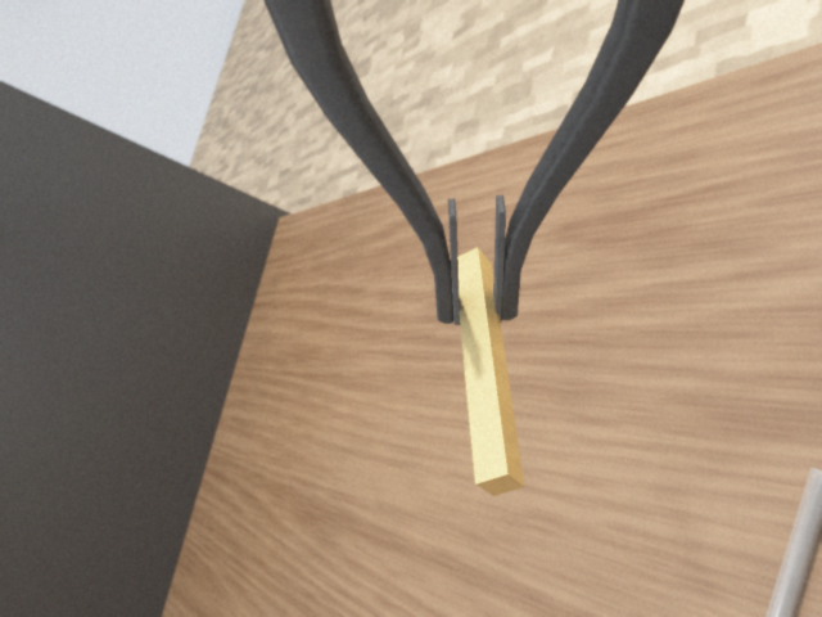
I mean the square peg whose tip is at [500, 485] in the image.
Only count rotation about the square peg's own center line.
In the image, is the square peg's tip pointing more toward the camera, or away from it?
Toward
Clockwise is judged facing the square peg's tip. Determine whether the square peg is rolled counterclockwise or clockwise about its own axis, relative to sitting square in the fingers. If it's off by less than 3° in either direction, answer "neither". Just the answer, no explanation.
Counterclockwise
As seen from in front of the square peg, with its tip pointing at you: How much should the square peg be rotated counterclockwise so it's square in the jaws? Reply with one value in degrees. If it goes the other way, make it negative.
-30
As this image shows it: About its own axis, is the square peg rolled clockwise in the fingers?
No
